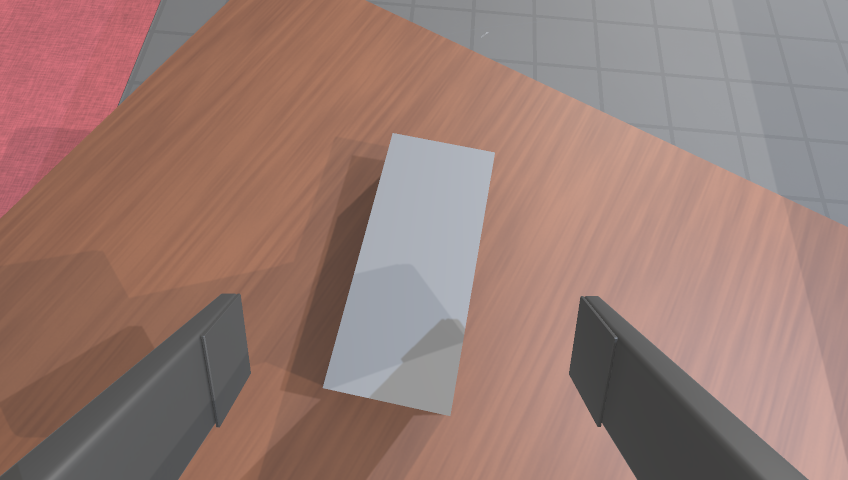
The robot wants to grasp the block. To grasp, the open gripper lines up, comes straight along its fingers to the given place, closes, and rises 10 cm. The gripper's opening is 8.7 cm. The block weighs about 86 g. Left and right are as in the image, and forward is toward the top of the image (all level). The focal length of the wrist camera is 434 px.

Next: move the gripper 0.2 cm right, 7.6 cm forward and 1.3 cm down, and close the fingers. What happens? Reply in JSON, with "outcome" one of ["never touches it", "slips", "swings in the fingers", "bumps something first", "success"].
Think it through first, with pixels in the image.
Open fingertips: (297, 123) and (541, 127)
Their height above the table: 4.2 cm
Way in: clear.
Between the pads: nothing. They close 1.6 cm short of it.
Answer: {"outcome": "never touches it"}

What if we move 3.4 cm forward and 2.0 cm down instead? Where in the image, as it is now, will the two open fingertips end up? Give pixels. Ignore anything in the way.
(282, 240) and (541, 243)
